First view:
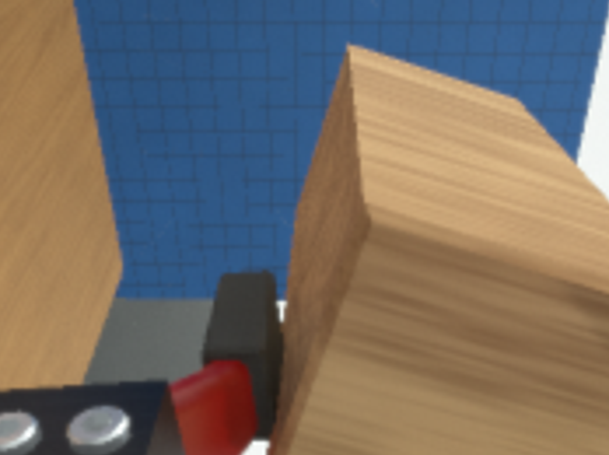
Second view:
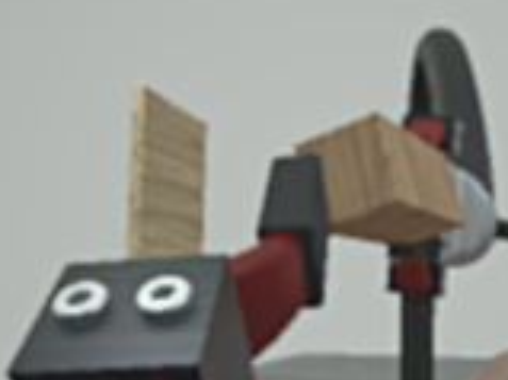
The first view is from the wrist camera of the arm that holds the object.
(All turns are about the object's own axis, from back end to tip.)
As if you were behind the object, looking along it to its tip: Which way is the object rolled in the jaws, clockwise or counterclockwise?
Clockwise

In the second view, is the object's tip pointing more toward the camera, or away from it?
Toward

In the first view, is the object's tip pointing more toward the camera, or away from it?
Away
